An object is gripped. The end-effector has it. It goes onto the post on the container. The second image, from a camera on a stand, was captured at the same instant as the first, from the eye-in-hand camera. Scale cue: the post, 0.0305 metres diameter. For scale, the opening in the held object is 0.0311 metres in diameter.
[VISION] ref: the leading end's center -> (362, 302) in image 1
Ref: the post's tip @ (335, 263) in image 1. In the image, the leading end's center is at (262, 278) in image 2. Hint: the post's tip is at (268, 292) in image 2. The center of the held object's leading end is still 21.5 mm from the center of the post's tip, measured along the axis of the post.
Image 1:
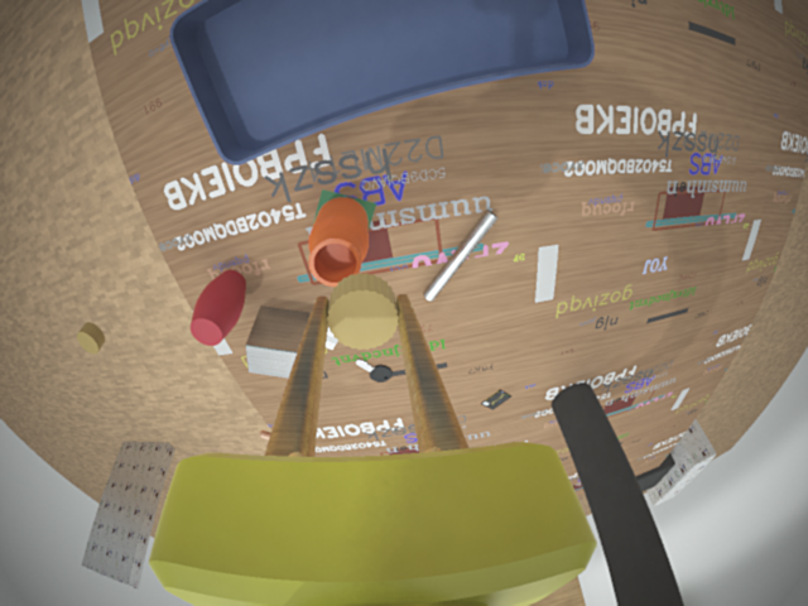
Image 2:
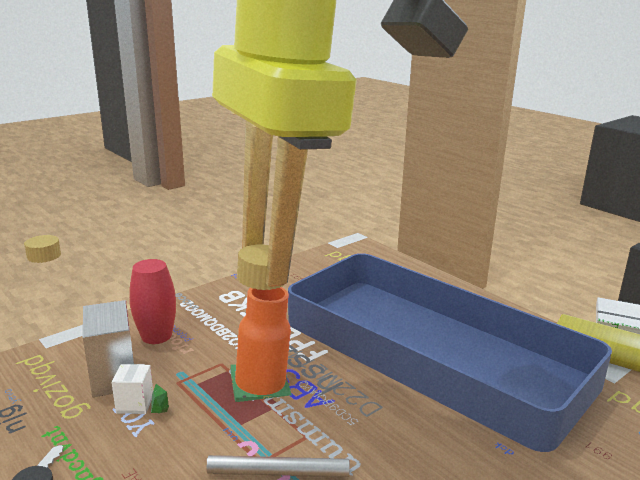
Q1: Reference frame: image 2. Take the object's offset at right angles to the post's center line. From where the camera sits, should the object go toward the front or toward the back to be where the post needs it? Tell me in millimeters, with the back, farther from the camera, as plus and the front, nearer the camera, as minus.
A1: +20.0 mm

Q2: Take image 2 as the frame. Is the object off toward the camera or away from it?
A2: toward

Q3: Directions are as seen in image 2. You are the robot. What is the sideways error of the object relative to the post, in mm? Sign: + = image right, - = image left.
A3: -5.2 mm

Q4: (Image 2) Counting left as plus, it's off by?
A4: 5.2 mm

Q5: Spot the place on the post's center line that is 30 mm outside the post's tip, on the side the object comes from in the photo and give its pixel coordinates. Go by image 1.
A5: (330, 288)

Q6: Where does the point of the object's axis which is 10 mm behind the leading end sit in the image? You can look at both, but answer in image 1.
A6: (362, 312)

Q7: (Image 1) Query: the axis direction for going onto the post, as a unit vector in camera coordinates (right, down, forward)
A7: [-0.11, -0.51, 0.85]

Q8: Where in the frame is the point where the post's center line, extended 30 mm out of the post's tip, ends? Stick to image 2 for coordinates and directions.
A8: (271, 256)

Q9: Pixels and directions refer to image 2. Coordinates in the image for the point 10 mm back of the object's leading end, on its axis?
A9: (263, 265)

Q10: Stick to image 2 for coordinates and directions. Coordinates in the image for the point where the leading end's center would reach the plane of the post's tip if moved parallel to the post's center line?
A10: (259, 305)

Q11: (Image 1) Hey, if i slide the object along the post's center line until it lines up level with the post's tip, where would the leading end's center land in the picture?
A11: (362, 283)

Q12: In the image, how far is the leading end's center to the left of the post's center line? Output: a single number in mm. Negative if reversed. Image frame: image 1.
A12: -16.9
